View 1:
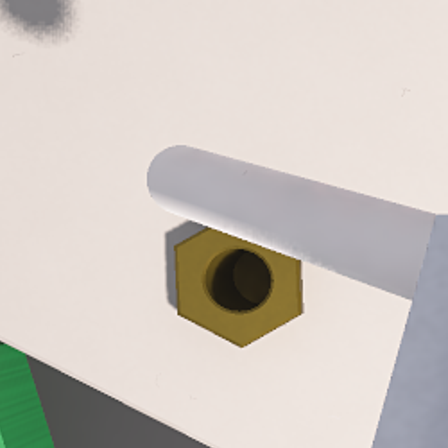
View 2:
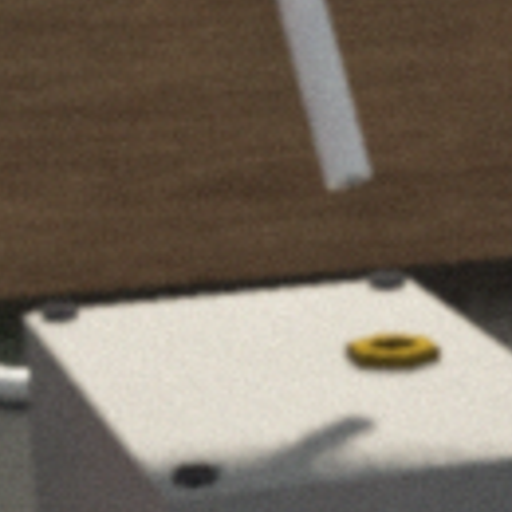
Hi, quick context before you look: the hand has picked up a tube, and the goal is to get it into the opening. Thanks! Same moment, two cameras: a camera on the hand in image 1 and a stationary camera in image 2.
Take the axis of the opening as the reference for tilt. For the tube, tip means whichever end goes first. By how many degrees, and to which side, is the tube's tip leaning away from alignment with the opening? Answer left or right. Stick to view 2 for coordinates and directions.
13 degrees, right
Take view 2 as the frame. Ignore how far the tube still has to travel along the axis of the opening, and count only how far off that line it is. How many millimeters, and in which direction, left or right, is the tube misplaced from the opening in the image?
6.4 mm, left
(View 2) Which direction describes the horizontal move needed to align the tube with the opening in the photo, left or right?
Right
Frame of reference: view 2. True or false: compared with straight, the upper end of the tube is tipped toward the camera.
False
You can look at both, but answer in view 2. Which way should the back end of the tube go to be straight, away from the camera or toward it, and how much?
Toward the camera, 24 degrees.
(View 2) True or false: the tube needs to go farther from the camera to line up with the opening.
True
